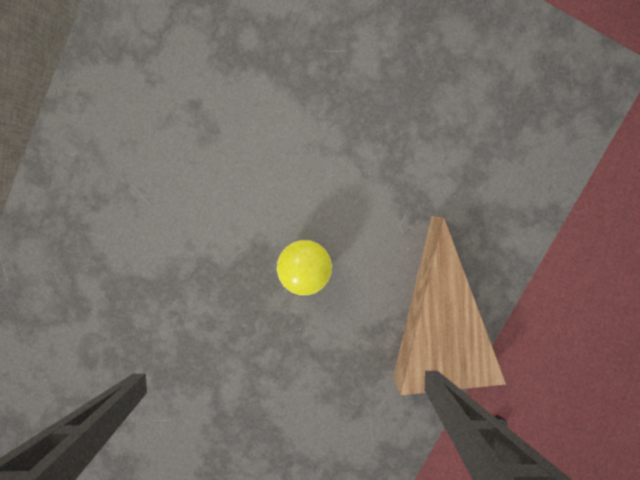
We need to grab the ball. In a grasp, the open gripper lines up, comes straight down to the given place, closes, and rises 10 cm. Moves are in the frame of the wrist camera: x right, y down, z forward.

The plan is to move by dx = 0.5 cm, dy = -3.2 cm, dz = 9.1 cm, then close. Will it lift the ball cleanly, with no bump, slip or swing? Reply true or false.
true

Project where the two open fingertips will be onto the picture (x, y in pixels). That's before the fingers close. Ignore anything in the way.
(235, 265) and (385, 264)

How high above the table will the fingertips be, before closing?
2.0 cm
